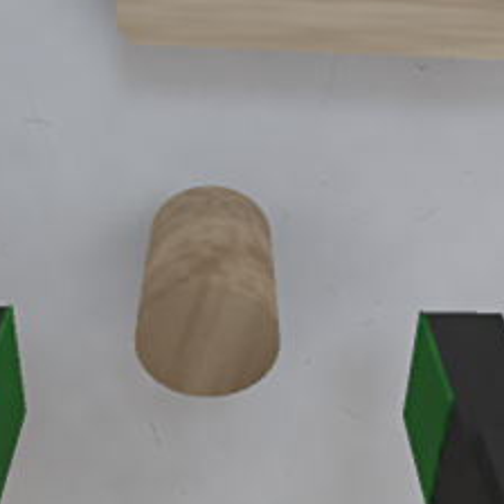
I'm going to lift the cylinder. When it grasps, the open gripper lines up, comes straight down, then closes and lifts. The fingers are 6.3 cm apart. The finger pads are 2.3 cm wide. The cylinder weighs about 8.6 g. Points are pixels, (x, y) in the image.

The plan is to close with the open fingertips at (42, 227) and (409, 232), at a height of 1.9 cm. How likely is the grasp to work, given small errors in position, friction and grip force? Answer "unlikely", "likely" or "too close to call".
too close to call
